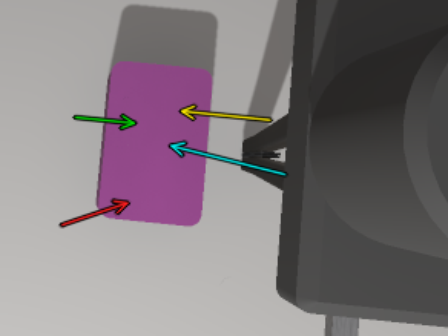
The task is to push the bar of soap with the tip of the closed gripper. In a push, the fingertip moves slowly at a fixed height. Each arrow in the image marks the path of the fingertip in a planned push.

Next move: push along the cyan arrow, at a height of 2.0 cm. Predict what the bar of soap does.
It slides along with almost no turn.

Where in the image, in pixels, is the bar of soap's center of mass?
(152, 143)

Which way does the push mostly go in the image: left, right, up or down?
left

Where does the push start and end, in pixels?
From (285, 174) to (171, 146)
